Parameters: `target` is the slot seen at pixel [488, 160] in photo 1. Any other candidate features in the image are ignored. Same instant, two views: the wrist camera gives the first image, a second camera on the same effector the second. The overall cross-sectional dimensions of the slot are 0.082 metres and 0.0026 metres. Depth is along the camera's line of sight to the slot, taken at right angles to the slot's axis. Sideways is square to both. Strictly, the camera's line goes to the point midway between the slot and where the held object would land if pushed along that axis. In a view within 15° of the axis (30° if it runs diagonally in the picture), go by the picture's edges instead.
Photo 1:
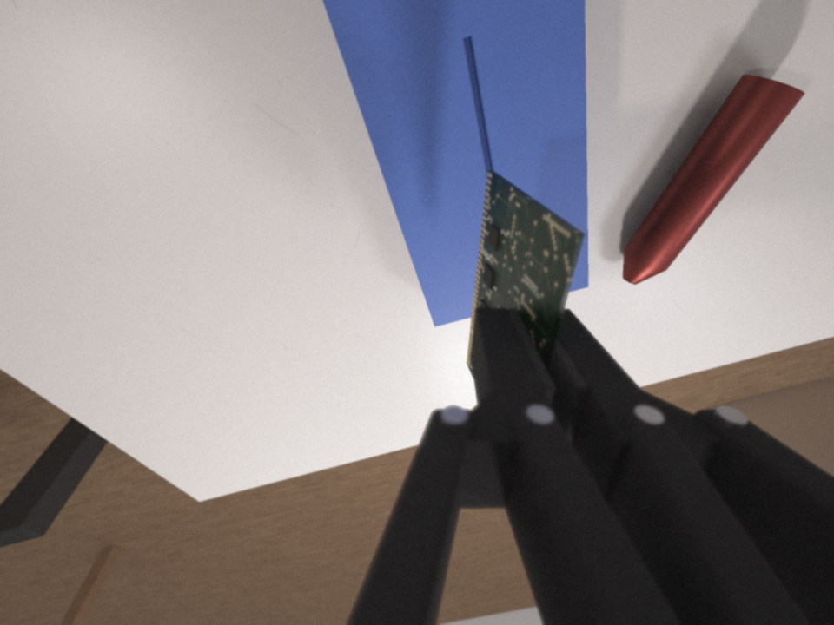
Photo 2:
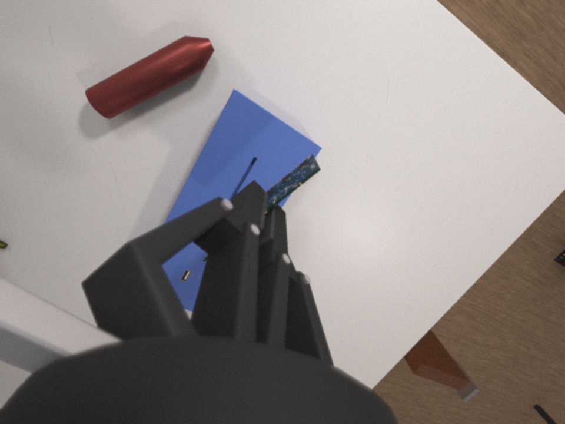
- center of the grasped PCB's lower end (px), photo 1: (477, 281)
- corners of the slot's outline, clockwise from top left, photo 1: (464, 41), (471, 38), (505, 246), (500, 247)
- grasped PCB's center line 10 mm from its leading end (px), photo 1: (485, 294)
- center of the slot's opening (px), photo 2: (231, 198)
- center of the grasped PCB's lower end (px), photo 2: (268, 191)
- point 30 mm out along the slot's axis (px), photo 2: (227, 212)
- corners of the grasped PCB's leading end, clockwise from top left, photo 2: (229, 221), (310, 155), (311, 157), (230, 223)
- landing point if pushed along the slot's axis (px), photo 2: (267, 178)
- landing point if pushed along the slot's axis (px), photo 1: (463, 240)

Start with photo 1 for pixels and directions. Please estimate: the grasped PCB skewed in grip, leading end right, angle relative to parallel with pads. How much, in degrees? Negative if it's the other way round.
-10.0

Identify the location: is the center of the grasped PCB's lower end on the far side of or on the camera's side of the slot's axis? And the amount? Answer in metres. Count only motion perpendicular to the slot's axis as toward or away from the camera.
0.0269 m to the far side

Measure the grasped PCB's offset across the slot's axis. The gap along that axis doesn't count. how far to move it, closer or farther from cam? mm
closer, 26.9 mm

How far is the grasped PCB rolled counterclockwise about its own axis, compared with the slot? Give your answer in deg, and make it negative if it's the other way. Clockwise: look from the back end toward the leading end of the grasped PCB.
-17.5

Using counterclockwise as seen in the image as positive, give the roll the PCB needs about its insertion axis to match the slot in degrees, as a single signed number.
17.5
